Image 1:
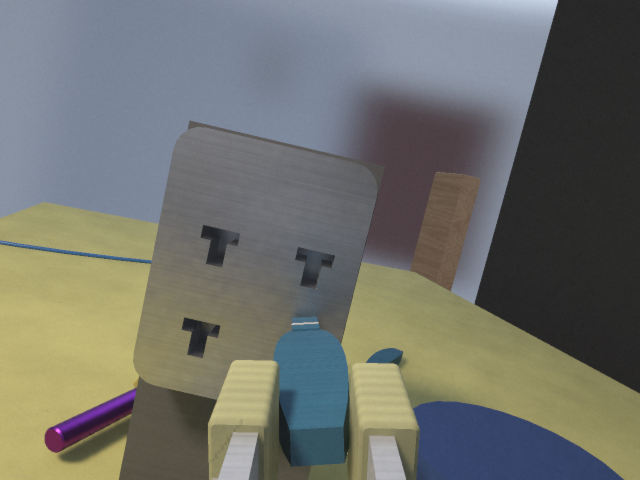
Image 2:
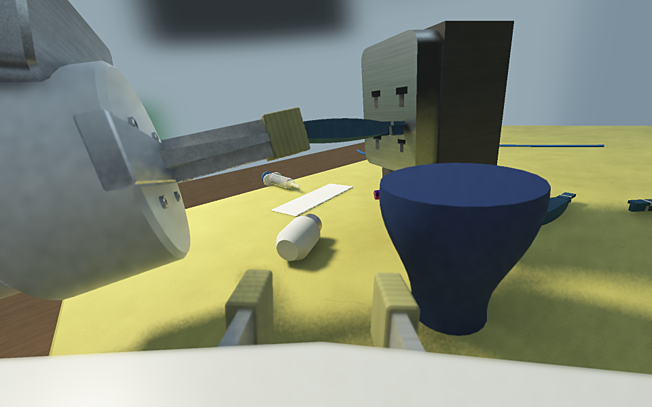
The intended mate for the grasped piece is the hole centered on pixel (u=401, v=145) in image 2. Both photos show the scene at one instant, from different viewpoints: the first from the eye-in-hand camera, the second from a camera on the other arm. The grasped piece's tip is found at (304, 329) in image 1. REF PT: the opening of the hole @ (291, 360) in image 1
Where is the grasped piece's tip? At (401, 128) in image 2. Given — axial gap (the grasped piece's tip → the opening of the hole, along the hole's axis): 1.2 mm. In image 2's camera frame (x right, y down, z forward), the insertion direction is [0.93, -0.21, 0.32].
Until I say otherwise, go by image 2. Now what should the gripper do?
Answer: Tilt the grasped piece's tail end 5° toward the bottom of the picture and 4° away from the viewer, pivoting on its tip. Roll it 15° clockwise, as seen from its tail end. Shift the grasped piece 9.7 mm toward the bottom of the picture and 3.4 mm away from the viewer. Then guide it straight in.
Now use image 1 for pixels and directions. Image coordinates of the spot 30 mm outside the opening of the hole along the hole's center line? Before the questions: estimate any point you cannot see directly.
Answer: (280, 408)
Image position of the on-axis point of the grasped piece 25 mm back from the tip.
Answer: (307, 353)
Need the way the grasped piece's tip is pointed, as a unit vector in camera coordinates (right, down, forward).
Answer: [-0.05, -0.04, 1.00]
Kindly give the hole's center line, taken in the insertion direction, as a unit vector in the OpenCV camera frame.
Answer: [0.02, -0.12, 0.99]
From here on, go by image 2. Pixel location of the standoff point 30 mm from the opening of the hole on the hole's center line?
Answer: (356, 153)
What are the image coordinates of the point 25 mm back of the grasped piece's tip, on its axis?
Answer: (364, 130)
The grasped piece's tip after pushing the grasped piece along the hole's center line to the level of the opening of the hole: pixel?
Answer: (403, 128)
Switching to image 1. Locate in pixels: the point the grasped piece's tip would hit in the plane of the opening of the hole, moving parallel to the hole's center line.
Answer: (305, 327)
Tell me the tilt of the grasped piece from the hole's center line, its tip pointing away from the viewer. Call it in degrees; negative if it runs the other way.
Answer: 5
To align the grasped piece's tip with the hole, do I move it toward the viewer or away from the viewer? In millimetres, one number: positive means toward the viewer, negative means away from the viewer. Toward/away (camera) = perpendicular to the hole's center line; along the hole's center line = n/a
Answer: -10.1
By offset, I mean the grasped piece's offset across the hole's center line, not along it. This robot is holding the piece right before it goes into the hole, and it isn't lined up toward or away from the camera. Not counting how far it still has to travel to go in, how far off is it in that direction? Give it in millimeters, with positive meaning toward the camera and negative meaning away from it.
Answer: +10.1 mm
